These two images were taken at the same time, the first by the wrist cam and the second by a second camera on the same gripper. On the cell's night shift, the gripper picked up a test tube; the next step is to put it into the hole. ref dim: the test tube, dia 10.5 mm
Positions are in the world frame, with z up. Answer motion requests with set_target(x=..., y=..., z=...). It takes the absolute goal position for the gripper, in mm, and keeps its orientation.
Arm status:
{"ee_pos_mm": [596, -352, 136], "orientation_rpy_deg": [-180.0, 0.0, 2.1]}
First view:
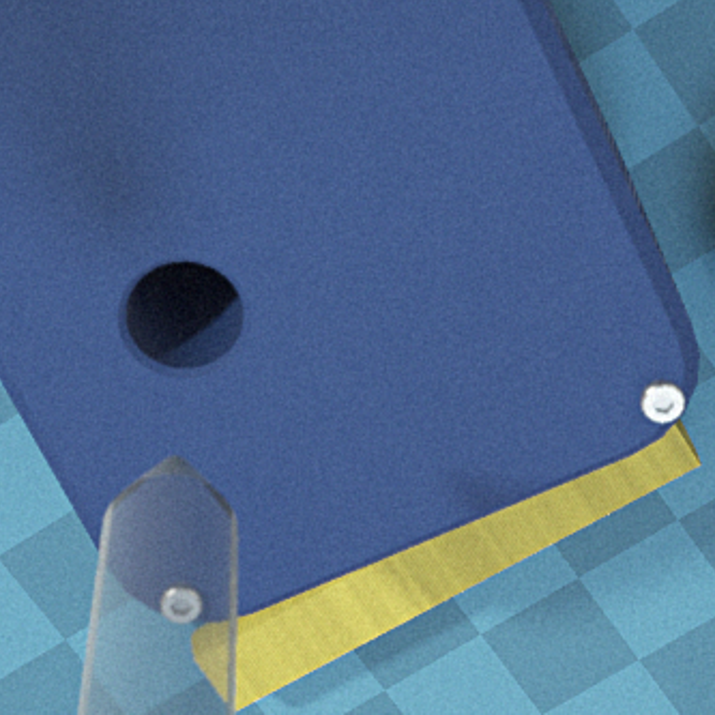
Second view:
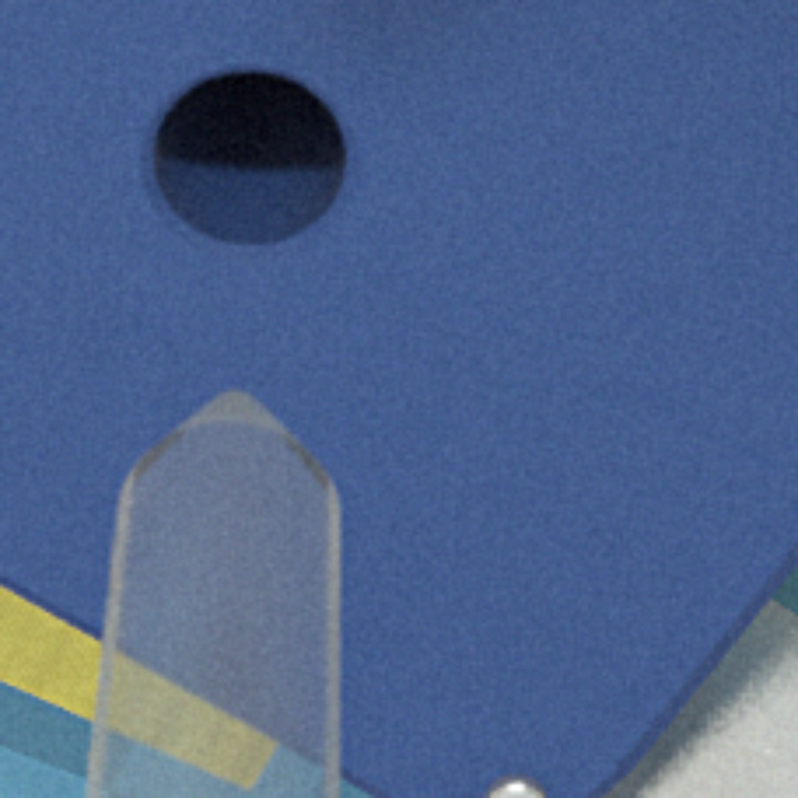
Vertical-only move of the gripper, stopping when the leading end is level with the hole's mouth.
set_target(x=596, y=-352, z=110)

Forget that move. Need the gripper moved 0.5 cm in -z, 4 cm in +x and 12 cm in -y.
set_target(x=636, y=-472, z=131)

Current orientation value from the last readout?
[-180.0, 0.0, 2.1]
